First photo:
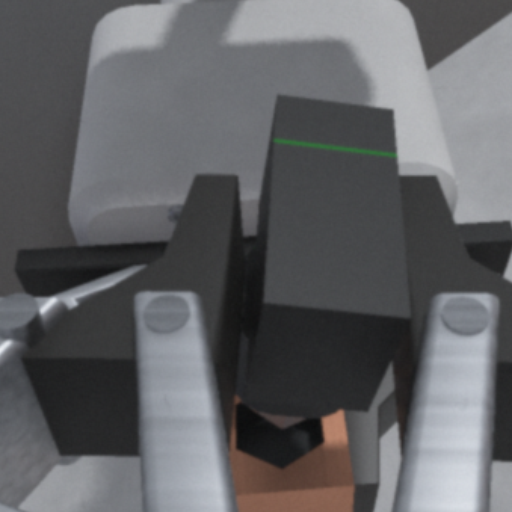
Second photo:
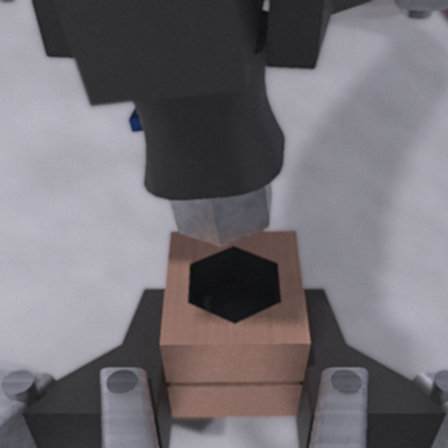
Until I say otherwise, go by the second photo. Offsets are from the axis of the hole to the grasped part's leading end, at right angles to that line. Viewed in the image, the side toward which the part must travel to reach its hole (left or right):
Right
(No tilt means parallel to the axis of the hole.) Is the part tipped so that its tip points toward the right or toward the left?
Its tip points toward the right.
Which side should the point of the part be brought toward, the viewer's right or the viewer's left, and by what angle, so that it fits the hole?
The viewer's left, 9°
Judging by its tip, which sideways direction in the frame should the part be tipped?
Left
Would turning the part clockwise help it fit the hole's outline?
No.
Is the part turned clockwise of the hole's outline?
Yes.
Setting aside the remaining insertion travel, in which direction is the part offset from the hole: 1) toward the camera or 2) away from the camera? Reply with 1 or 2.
2
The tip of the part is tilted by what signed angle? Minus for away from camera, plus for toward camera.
+7°
